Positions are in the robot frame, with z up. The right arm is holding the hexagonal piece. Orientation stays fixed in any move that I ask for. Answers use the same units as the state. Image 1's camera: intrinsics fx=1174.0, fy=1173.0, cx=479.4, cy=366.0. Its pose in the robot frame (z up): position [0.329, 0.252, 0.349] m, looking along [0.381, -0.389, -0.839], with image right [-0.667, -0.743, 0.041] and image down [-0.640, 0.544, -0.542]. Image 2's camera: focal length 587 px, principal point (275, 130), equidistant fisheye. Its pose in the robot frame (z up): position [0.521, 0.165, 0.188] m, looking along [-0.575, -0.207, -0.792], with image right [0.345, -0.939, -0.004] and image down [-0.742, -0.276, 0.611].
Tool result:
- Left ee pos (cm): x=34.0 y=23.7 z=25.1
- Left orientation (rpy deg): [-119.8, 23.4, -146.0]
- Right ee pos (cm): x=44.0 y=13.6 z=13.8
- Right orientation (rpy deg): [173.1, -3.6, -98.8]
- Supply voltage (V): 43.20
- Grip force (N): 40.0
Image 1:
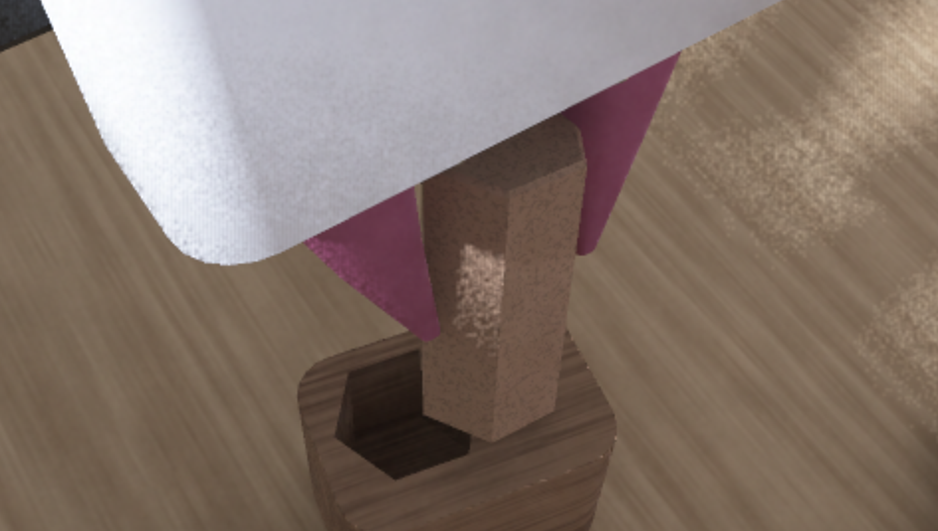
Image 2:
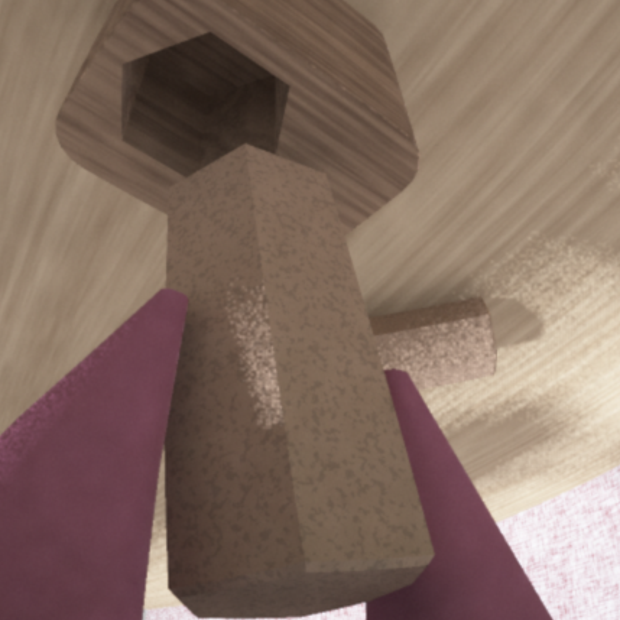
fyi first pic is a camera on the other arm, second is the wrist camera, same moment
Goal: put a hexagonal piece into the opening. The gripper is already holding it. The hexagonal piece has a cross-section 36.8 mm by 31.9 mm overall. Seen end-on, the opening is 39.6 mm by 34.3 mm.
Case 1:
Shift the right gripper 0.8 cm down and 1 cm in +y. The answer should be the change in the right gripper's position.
x=0.0 y=1.0 z=-0.8

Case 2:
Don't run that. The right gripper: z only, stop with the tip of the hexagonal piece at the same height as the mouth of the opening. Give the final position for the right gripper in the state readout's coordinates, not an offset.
x=44.0 y=13.6 z=12.6
